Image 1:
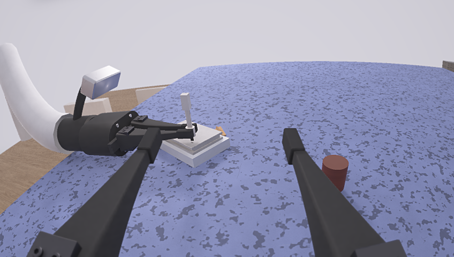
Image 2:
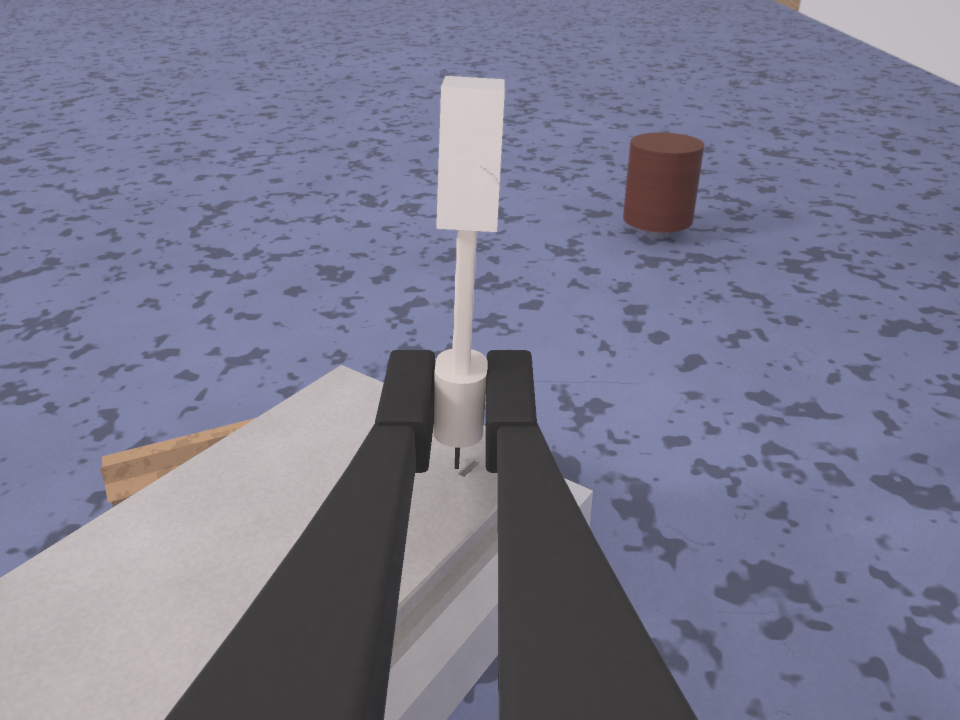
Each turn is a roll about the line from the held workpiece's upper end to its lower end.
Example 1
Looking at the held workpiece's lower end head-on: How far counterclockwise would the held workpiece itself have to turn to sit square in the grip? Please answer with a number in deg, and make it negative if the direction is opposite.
-0.4
